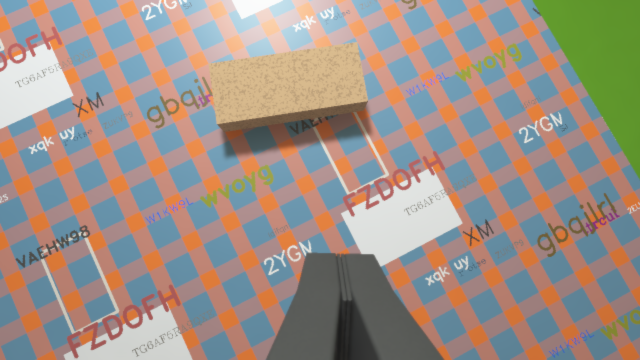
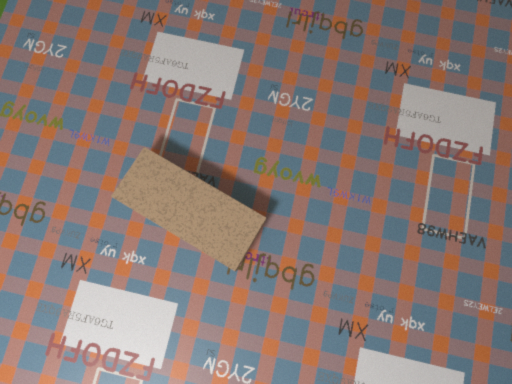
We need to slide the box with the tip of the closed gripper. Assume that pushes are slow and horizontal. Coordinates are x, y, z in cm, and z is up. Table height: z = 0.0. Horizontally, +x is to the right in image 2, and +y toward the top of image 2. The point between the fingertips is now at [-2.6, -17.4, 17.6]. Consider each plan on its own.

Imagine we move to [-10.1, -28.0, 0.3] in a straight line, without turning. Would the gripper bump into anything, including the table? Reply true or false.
true

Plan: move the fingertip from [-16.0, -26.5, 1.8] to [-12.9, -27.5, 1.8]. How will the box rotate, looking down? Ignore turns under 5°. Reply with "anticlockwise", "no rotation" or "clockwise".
no rotation

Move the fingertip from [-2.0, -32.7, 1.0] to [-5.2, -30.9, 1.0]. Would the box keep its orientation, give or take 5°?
Yes

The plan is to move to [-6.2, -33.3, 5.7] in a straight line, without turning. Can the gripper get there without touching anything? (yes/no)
yes
